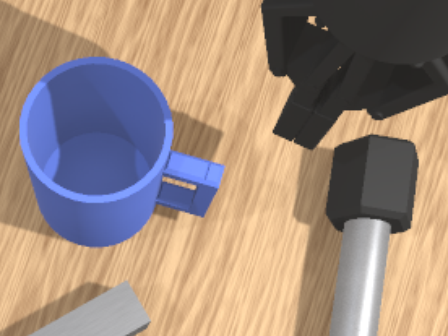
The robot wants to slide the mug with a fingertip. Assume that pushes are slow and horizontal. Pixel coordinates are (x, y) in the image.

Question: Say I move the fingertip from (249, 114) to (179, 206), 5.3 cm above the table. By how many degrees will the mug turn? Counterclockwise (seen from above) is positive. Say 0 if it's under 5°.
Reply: -34
